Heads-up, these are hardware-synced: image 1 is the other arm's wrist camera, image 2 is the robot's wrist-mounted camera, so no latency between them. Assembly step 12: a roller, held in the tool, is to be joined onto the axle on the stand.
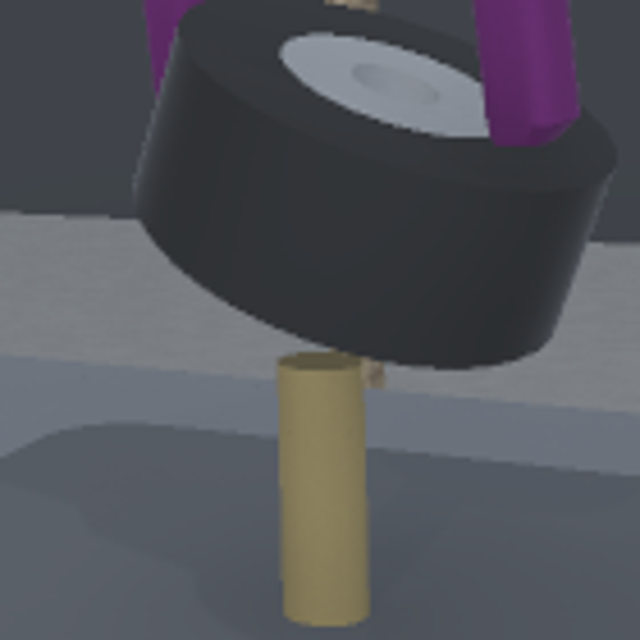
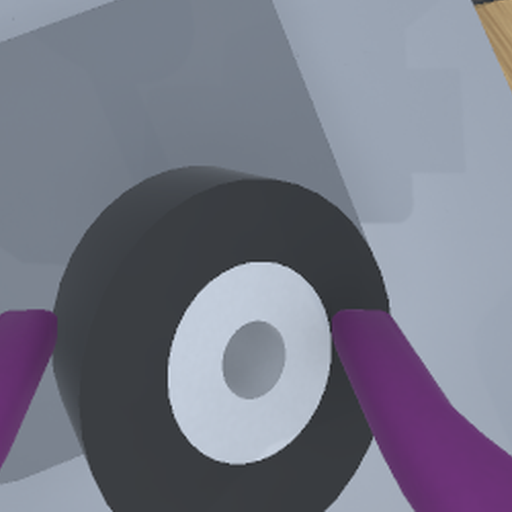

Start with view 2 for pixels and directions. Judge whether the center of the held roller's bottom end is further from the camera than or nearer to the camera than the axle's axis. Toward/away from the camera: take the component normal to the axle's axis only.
nearer
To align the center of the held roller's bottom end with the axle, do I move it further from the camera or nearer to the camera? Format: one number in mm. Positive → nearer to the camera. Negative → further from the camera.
-2.2
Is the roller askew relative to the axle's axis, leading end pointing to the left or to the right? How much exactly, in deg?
23° left
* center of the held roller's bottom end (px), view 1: (341, 253)
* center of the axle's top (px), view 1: (320, 361)
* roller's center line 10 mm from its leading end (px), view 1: (372, 155)
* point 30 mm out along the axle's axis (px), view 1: (312, 30)
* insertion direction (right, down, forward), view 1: [0.03, 1.00, 0.01]
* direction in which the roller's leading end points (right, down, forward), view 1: [-0.24, 0.92, 0.29]
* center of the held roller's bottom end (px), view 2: (194, 310)
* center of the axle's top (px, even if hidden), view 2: (187, 303)
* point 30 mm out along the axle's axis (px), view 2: (186, 403)
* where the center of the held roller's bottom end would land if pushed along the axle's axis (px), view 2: (193, 288)
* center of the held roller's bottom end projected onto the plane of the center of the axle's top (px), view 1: (343, 358)
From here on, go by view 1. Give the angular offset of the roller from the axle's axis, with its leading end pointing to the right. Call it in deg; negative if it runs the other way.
-17
